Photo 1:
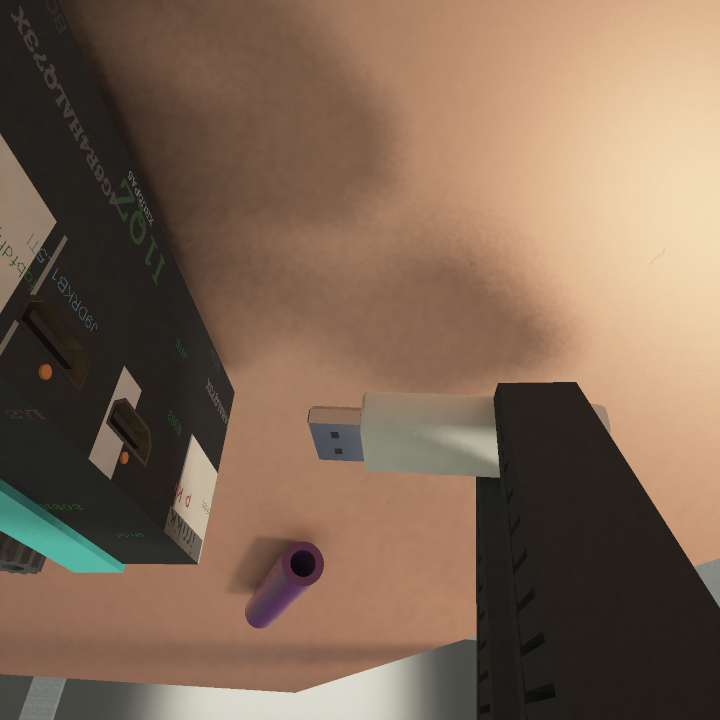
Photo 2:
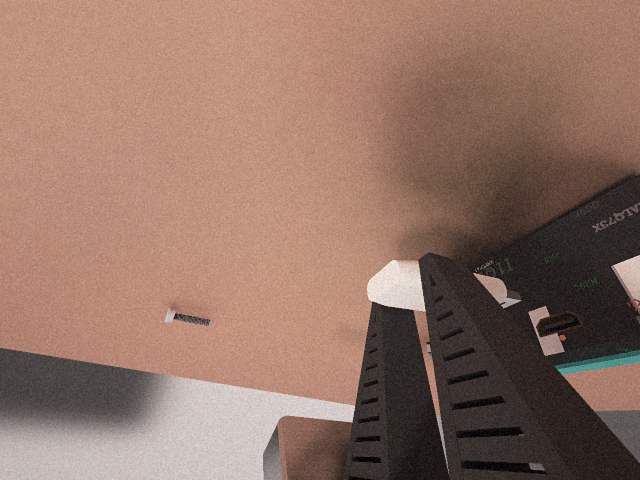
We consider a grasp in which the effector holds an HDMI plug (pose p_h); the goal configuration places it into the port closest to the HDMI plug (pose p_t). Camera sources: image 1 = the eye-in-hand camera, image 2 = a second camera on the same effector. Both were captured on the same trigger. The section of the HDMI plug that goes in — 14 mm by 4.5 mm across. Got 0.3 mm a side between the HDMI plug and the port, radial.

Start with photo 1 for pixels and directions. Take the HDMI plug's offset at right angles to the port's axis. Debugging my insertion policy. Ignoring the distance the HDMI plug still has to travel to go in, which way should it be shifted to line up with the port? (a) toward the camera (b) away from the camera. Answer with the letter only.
a

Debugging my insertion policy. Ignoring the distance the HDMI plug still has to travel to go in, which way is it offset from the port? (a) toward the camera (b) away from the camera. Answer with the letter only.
b

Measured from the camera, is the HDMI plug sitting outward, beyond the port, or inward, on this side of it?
Outward

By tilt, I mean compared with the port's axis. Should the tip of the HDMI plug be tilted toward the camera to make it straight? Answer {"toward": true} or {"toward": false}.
{"toward": true}

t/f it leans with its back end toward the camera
true

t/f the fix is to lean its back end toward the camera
false

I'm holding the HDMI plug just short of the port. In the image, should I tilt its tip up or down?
Down
